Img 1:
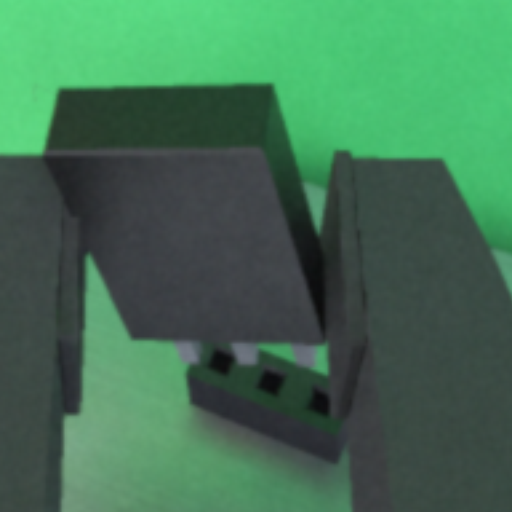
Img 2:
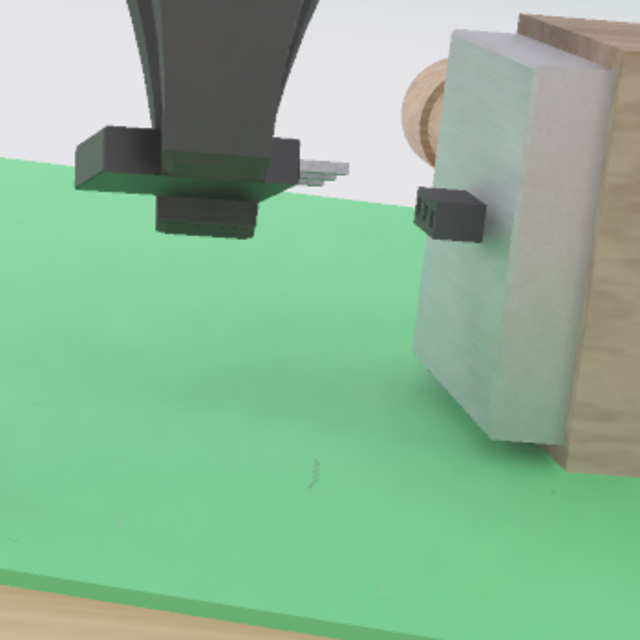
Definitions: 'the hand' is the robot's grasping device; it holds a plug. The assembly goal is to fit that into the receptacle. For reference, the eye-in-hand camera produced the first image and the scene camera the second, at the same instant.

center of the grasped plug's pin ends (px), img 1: (249, 356)
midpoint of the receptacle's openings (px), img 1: (270, 380)
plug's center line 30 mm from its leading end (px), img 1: (169, 152)
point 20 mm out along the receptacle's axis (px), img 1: (263, 276)
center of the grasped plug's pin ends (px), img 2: (334, 175)
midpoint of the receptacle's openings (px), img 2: (425, 212)
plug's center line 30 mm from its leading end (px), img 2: (120, 160)
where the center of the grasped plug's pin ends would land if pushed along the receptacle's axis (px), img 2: (428, 182)
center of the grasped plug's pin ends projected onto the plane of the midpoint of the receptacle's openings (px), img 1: (254, 418)
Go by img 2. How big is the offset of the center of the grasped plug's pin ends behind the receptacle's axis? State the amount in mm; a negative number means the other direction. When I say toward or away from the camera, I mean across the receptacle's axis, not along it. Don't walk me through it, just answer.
-0.4
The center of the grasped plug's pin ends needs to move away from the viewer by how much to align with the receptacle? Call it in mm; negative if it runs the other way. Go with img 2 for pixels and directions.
0.4
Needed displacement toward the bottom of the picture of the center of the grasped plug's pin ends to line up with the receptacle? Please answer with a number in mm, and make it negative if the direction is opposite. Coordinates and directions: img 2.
4.0
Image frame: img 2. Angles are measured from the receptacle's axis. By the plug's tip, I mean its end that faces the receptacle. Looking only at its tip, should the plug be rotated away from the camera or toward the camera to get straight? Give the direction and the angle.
Toward the camera, 9.5°
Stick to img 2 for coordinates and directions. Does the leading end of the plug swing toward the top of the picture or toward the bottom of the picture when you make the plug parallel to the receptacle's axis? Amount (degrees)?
down, 0.8 degrees
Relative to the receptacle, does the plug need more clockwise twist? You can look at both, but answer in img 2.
Yes.
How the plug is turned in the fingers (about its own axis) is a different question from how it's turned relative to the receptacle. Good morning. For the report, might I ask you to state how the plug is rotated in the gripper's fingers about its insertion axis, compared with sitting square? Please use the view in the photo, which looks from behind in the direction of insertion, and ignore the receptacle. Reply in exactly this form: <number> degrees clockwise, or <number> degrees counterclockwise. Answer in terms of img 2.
8.6 degrees clockwise
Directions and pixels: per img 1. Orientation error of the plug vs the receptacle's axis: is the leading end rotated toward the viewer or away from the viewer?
toward
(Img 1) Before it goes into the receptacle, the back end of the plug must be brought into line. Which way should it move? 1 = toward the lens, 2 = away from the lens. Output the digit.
1
